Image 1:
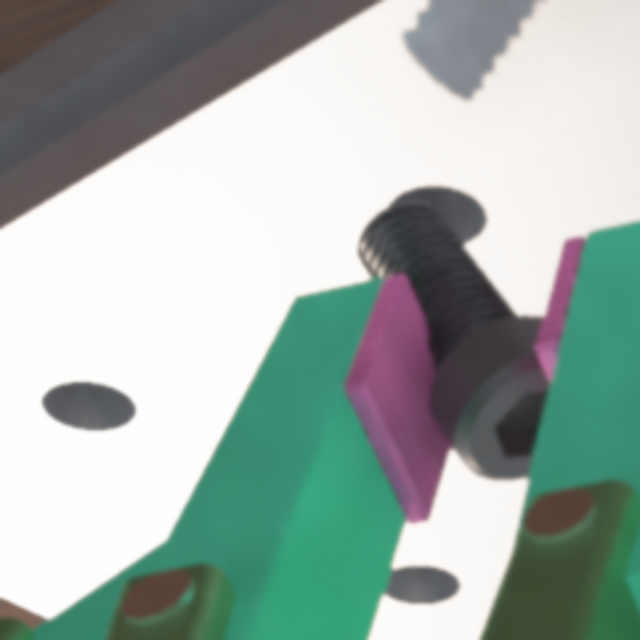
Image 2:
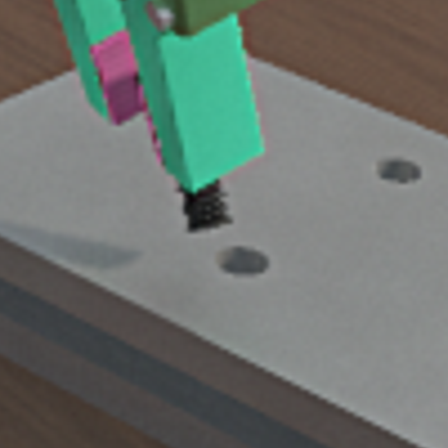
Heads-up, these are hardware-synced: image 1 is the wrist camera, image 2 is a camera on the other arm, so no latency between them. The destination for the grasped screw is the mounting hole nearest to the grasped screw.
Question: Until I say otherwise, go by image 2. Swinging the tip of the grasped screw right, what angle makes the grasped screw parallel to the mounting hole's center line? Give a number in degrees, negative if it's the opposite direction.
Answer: -19

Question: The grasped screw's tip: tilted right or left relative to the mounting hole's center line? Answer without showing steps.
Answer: right

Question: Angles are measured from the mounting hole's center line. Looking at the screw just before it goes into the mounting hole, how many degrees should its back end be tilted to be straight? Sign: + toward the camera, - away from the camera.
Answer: +24°

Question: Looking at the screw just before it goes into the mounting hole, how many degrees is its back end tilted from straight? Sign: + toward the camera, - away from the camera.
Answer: -24°

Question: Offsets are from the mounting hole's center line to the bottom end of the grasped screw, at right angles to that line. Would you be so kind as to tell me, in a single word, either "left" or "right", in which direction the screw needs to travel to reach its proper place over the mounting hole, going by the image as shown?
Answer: right

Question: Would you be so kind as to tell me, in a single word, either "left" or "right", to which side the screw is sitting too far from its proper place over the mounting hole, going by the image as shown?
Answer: left

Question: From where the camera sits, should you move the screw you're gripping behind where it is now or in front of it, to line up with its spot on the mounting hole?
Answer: Behind
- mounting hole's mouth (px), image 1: (436, 217)
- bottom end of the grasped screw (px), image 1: (399, 237)
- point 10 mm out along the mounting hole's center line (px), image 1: (430, 308)
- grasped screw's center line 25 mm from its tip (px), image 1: (530, 415)
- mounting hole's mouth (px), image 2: (242, 261)
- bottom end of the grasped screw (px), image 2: (209, 227)
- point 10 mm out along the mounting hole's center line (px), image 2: (248, 205)
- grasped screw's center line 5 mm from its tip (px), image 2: (202, 195)
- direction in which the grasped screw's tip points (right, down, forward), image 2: [0.22, 0.97, 0.03]
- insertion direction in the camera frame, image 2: [-0.01, 0.88, 0.48]
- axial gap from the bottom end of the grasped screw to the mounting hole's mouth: 7.5 mm
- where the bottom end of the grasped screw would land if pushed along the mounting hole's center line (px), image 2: (204, 269)
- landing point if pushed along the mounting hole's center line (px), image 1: (405, 168)

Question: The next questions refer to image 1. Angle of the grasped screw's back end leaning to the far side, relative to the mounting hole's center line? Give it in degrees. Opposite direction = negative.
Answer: -16
